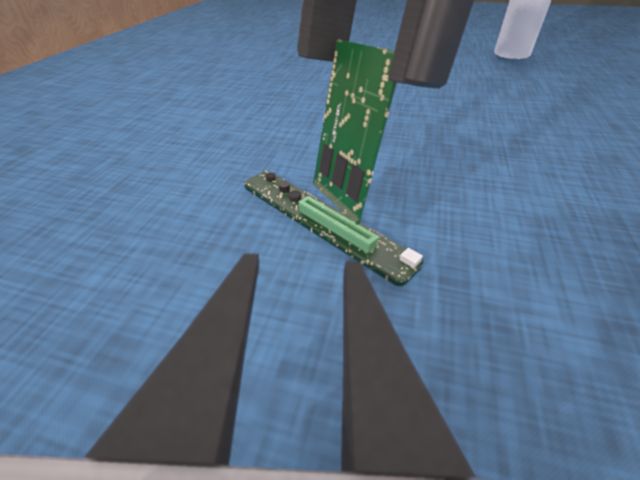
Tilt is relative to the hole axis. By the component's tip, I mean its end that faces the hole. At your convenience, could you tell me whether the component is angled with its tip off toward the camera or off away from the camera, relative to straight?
Toward
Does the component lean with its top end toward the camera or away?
away
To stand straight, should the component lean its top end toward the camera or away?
toward
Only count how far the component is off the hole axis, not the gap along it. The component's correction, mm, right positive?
1 mm
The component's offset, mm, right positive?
-1 mm
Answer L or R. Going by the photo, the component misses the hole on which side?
L
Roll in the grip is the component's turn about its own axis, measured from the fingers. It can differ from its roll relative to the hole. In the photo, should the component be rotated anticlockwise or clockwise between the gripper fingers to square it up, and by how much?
It should be rotated 14° anticlockwise between the fingers.
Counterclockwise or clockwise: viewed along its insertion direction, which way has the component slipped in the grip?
It has slipped clockwise in the grip.
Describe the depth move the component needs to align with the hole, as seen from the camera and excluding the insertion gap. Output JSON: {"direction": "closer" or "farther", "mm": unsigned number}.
{"direction": "farther", "mm": 9}
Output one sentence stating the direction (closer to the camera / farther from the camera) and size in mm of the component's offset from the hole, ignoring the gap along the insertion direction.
The component is 9 mm closer to the camera.
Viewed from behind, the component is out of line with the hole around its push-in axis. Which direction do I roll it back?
Counterclockwise
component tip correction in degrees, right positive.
10
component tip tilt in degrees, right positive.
-10
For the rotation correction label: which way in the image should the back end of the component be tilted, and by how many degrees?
Left, 10°
